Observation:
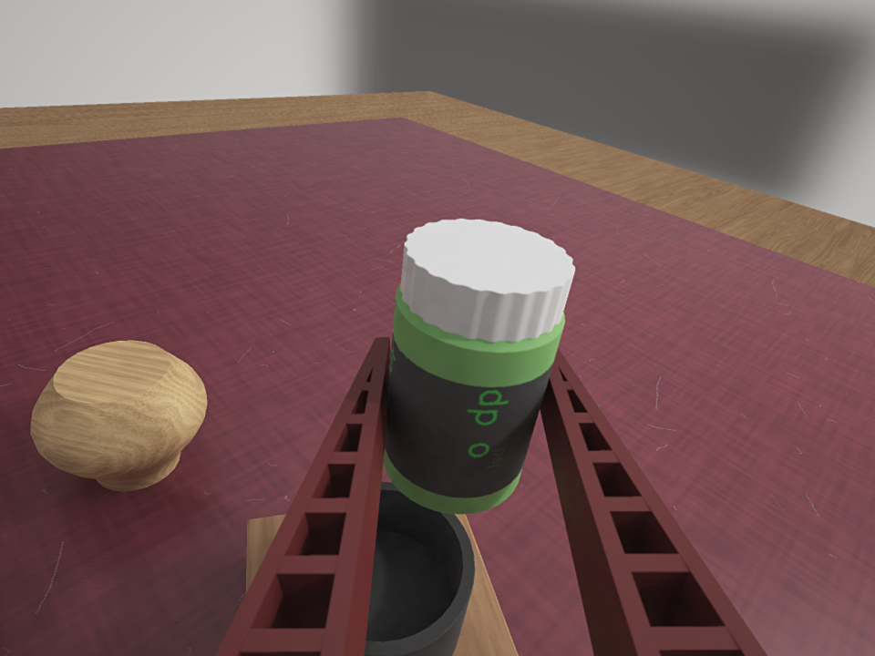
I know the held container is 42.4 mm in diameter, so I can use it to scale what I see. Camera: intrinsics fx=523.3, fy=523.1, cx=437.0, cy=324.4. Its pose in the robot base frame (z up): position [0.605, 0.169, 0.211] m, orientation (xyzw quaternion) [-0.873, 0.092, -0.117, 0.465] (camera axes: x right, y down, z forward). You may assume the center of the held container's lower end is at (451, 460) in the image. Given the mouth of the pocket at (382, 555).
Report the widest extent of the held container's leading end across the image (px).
125 px

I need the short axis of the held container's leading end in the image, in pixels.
93 px

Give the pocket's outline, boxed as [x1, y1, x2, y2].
[298, 489, 462, 641]

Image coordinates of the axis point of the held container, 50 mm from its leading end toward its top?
(476, 324)

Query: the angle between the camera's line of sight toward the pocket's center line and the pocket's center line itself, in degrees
33°

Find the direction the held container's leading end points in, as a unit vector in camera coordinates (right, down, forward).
[-0.11, 0.84, 0.53]

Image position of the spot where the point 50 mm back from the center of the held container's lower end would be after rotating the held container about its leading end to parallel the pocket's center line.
(477, 325)

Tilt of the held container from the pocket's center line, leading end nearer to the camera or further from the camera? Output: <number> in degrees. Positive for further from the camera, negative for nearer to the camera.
0

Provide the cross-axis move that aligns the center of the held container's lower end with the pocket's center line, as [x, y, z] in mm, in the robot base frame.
[-20.8, -7.4, 0.0]

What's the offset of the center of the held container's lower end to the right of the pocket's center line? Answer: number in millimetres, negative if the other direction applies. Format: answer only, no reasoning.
16.8

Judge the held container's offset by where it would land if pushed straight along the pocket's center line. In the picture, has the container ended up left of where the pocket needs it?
No

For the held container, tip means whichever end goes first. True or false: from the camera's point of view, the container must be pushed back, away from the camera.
False

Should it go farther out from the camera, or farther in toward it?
Farther in toward the camera, 14.4 mm.

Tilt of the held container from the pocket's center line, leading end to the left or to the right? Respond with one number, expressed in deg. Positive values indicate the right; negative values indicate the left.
0

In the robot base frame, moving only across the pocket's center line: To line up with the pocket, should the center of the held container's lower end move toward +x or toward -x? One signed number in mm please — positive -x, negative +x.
20.8

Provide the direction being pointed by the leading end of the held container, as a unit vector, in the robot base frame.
[0.00, -0.01, -1.00]
